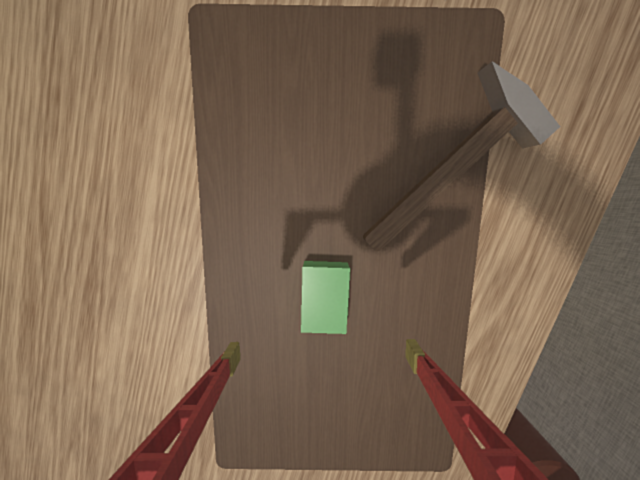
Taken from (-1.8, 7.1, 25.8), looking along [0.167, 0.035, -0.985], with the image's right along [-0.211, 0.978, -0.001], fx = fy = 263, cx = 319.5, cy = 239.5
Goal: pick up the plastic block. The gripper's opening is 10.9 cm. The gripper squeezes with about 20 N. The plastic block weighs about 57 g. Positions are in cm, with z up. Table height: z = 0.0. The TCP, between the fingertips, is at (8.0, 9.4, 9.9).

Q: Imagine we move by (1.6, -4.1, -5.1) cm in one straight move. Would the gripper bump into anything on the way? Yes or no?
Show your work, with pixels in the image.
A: Path of the gripper's tip: (322, 349) to (271, 322)
Height above the table: 9.9 cm to 4.9 cm
Nothing is in the way.
Answer: No
